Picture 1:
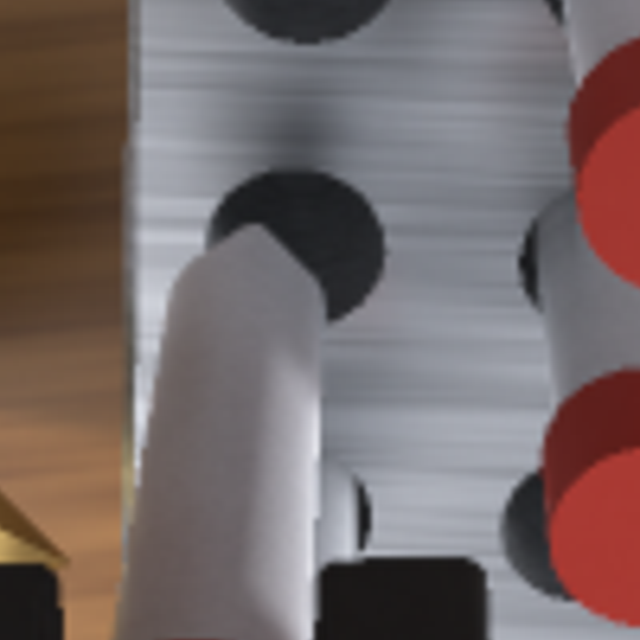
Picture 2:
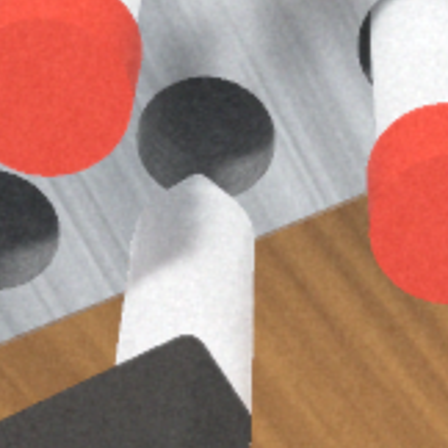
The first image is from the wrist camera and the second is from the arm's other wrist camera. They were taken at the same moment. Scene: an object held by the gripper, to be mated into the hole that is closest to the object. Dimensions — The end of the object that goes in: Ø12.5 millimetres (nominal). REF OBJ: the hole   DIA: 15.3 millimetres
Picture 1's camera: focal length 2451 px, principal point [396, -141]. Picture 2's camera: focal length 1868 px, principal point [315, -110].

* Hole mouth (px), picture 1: [294, 249]
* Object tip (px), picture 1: [254, 240]
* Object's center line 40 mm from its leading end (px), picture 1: [221, 540]
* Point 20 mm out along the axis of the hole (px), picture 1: [285, 377]
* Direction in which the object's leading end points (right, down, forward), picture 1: [0.00, -0.36, 0.93]
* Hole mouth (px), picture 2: [206, 139]
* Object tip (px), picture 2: [197, 187]
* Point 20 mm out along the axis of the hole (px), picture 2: [195, 233]
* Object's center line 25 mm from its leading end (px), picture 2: [188, 313]
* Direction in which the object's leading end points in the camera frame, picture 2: [-0.02, -0.33, 0.94]
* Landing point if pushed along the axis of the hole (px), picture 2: [199, 172]
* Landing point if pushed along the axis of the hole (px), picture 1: [256, 222]

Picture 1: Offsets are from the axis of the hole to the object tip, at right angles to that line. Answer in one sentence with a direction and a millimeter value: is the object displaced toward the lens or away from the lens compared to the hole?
It is displaced 2.3 mm toward the lens.

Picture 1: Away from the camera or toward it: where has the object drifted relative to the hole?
Toward it

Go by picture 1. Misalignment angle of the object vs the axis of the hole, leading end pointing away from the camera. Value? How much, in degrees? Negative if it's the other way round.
-1

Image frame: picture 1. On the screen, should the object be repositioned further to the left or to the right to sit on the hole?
It should be repositioned further to the right.

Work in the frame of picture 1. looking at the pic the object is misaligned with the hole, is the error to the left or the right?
to the left

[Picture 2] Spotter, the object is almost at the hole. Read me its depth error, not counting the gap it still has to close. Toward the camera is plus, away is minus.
-4.1 mm

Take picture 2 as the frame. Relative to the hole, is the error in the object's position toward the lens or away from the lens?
Away from the lens
